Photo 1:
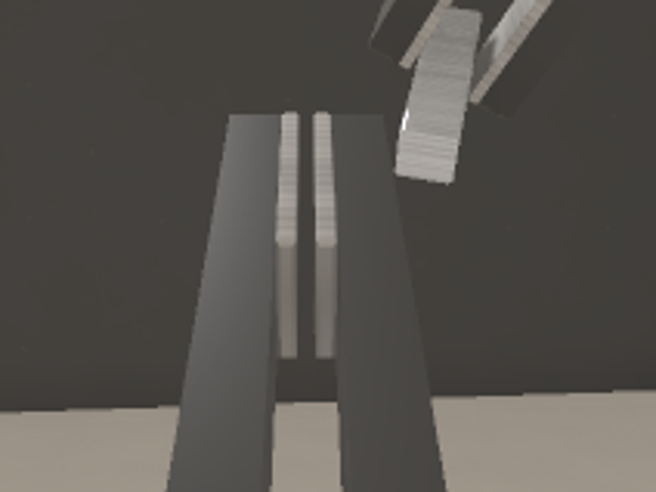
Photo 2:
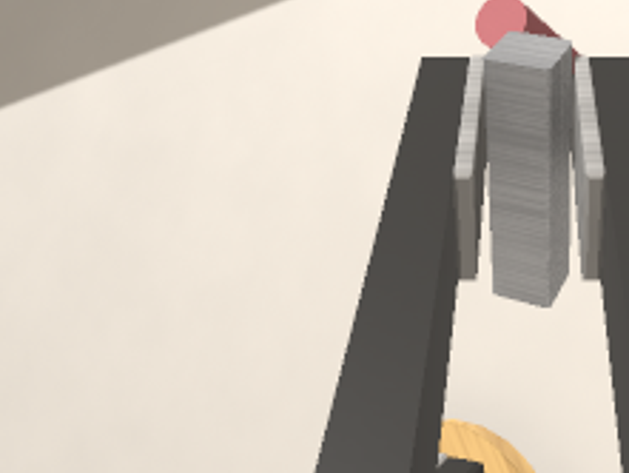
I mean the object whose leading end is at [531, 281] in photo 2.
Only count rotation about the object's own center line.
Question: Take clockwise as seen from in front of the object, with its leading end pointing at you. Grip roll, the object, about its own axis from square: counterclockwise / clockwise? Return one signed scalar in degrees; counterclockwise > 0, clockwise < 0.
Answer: 22
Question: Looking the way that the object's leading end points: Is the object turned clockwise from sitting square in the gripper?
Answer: yes
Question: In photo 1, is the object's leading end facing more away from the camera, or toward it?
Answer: toward
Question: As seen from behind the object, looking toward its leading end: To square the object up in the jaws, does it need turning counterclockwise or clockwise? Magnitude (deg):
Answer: counterclockwise, 22 degrees
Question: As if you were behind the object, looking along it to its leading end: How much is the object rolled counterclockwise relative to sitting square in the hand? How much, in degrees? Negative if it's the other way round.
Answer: -22
